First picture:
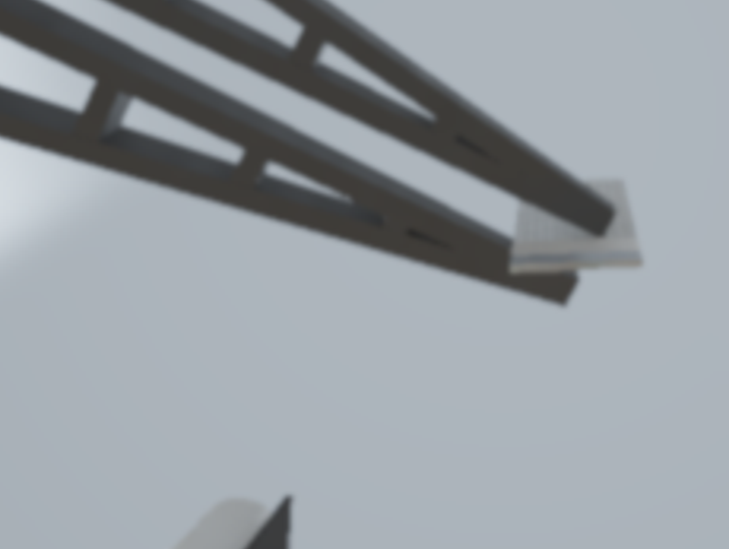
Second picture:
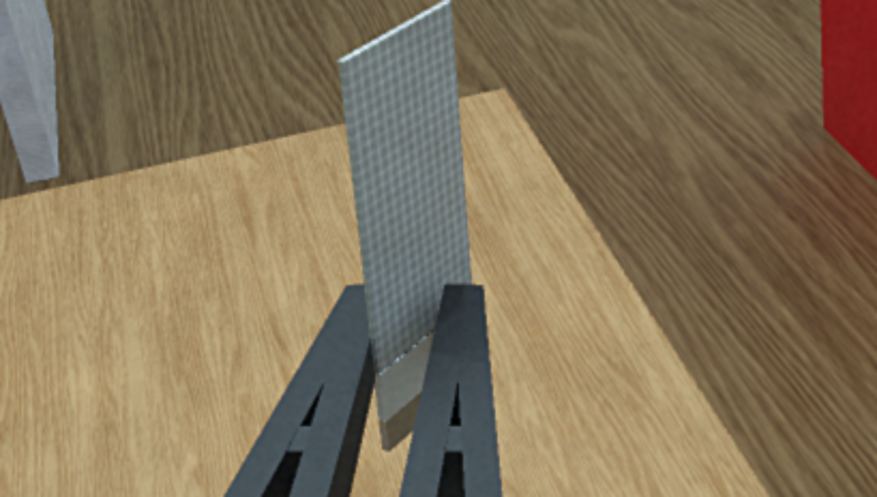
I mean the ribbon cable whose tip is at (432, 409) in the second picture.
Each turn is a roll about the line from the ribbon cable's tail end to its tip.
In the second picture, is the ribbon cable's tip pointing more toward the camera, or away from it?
Away
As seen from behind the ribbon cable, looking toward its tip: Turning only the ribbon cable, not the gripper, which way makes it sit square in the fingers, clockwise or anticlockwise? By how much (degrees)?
30.2° anticlockwise
